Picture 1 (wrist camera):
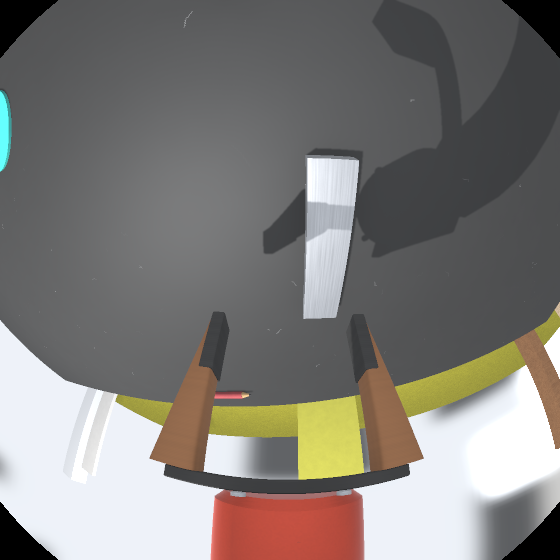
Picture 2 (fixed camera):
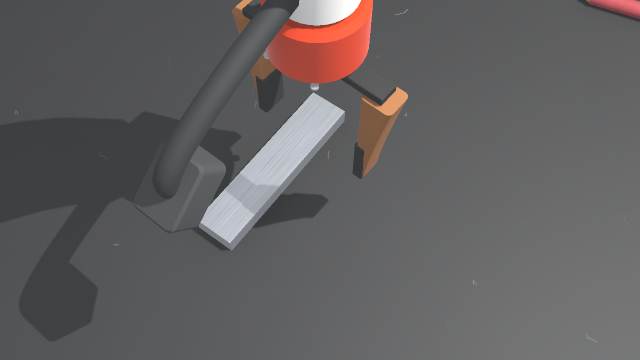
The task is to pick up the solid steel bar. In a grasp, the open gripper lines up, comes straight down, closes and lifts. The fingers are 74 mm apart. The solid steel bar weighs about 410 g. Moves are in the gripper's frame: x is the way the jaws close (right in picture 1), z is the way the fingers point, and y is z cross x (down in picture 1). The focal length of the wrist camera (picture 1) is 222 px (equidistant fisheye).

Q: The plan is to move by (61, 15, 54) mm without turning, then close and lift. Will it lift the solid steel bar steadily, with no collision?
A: No.
